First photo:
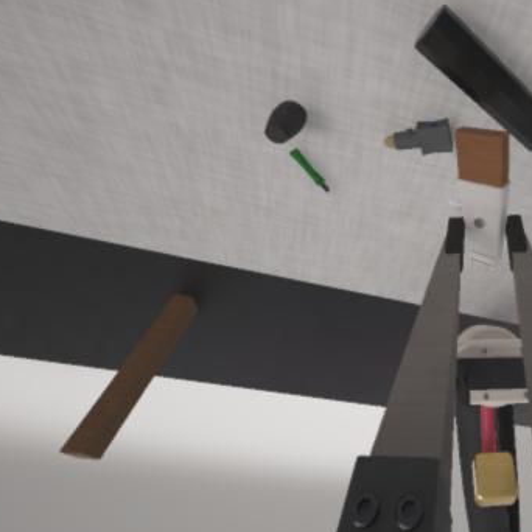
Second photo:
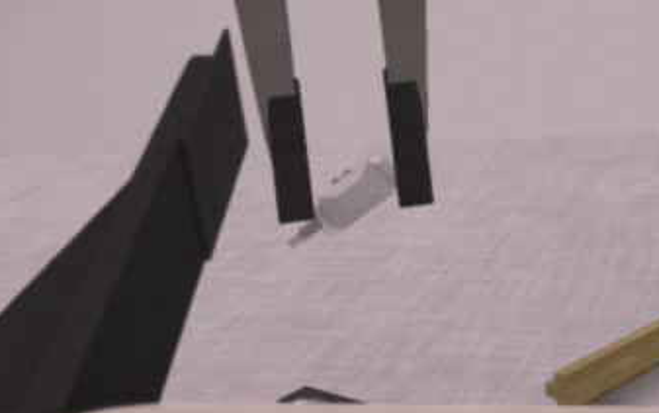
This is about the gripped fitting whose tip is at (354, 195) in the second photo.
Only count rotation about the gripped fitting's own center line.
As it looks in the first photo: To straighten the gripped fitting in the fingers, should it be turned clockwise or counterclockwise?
counterclockwise

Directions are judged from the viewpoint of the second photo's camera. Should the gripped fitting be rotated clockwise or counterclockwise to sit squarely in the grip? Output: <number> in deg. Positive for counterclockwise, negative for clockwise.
-29.7

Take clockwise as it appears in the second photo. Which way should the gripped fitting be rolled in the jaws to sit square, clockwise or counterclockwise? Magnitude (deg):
29.7° clockwise

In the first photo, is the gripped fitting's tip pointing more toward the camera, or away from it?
away

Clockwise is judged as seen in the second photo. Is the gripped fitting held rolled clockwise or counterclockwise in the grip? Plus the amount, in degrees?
29.7° counterclockwise
